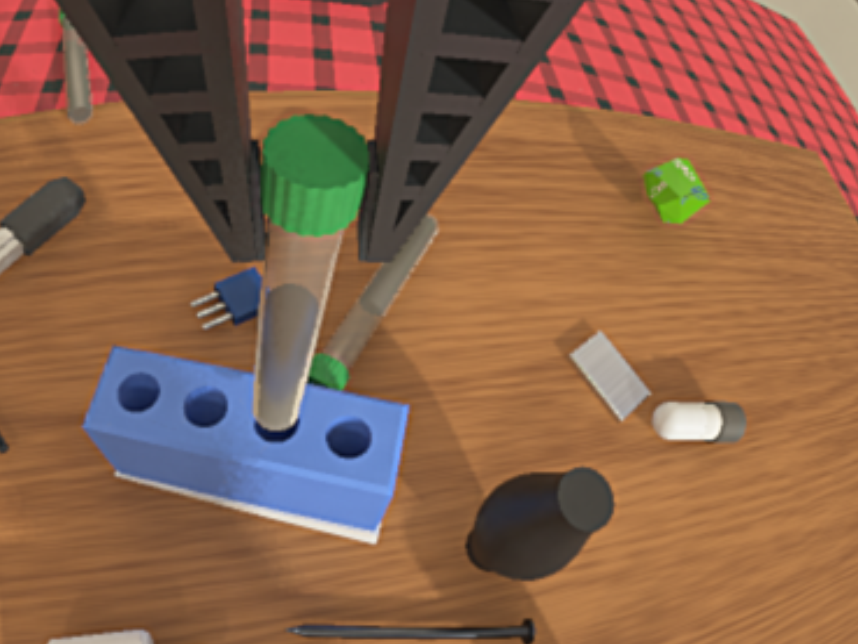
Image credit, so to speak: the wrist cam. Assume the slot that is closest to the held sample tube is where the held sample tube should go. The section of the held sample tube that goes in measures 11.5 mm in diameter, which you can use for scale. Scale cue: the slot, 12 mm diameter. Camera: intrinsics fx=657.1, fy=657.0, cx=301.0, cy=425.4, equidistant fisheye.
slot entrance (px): (276, 421)
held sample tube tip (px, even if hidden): (275, 410)
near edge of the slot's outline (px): (278, 443)
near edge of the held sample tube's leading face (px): (276, 429)
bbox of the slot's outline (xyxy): [253, 400, 299, 443]
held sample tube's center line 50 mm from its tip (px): (292, 302)
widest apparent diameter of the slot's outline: 46 px
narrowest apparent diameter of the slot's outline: 43 px
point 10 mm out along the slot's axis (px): (274, 405)
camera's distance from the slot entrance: 16.9 cm
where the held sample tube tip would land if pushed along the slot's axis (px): (276, 421)
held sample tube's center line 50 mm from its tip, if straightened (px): (266, 296)
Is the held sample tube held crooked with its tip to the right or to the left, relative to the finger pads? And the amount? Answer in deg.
left, 5°
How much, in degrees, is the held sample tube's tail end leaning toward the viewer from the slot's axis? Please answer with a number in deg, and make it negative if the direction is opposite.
2
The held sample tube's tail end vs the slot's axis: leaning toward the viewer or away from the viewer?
toward
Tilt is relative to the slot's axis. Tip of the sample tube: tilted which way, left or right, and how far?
5° to the left
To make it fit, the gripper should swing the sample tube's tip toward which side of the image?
Right
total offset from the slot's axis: 0.0 mm
